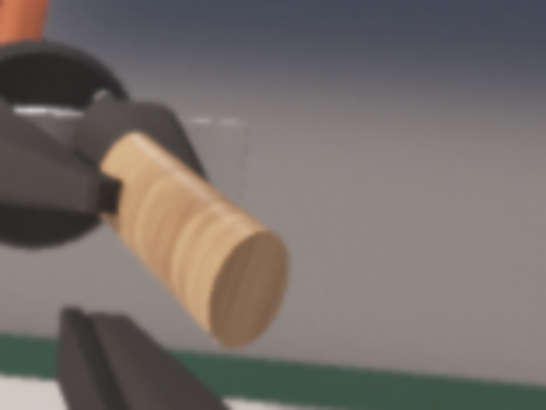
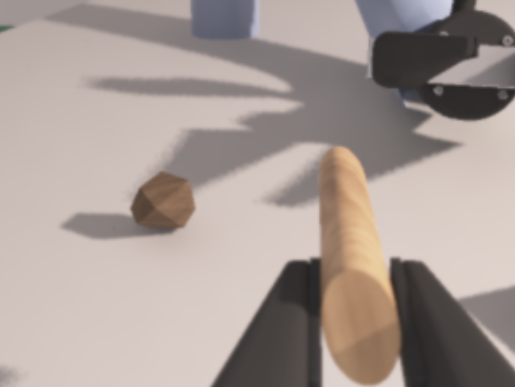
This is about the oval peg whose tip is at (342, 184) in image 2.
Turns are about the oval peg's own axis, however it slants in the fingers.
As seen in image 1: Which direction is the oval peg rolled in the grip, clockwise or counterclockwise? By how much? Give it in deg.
Clockwise, 12°
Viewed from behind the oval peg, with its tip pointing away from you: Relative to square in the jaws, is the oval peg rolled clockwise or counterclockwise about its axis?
Counterclockwise
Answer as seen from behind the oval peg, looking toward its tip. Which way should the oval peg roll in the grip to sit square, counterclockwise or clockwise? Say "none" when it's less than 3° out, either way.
Clockwise
